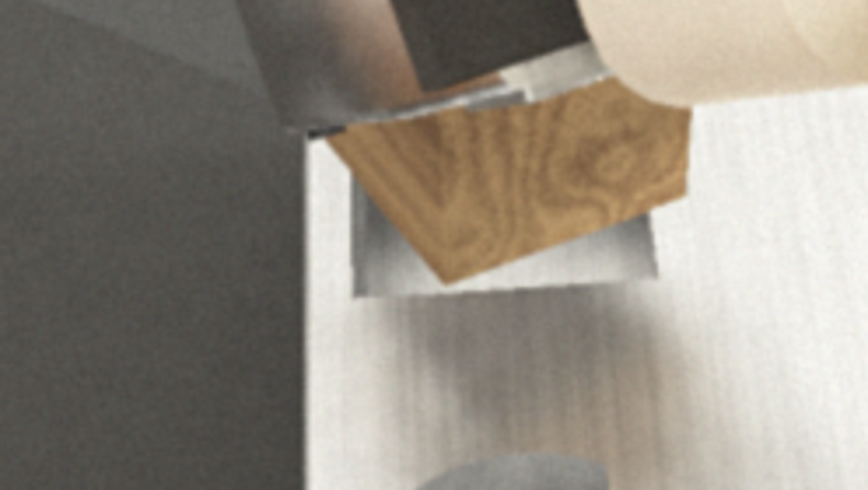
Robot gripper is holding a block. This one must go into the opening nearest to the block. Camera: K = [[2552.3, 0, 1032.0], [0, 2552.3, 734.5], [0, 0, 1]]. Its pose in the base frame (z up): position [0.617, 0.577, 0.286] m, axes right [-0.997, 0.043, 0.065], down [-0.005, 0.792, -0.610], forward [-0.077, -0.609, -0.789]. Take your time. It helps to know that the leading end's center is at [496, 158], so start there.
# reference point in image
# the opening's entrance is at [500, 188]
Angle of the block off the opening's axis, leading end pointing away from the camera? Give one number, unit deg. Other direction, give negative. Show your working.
If it were straight, the block would be seen about 51° from end-on
It's seen about 49° from end-on
Its top leans 51 - 49 = 2° closer to the camera, so its leading end points farther from the camera
Final answer: 2
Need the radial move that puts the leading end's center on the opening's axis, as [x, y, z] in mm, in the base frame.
[2.1, -12.5, 0.0]
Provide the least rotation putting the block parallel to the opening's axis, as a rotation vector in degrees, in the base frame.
[1, 5, 0]
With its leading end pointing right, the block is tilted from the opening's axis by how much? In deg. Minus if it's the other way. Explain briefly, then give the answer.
Leading end at [496, 158]
10 mm back along its center line: [495, 103]
If it were straight, that would be at [489, 102]
The difference has a component of 6.7 px right
At about 7.32 px/mm, that's 6.7 / 7.32 = 0.9 mm
Its top leans asin(0.9 / 10) = 5° that way, so its leading end points left
Final answer: -5
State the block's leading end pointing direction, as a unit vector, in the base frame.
[0.10, -0.02, -1.00]
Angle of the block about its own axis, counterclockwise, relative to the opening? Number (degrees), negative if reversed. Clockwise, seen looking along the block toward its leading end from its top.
28
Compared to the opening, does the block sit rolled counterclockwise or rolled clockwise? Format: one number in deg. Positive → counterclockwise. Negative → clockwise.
28
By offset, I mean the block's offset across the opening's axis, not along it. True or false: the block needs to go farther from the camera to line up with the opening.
True
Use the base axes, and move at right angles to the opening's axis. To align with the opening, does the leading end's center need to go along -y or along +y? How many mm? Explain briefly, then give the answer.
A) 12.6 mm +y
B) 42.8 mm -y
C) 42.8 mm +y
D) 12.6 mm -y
Move right ≈ 0.0 mm, along [-0.99, -0.16, 0.00]
Move farther from the camera ≈ 12.7 mm, along [0.16, -0.99, 0.00]
y: 0.0 × -0.16 + 12.7 × -0.99 = -12.6 mm
Final answer: D
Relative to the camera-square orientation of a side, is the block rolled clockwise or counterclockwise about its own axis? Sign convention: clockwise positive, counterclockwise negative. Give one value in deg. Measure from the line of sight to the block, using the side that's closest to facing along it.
-30
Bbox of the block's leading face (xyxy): [304, 40, 686, 288]
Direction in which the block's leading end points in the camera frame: [-0.16, 0.59, 0.79]
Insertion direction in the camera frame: [-0.06, 0.61, 0.79]
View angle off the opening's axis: 50°
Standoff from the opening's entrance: 16.0 mm
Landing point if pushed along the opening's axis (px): [507, 244]
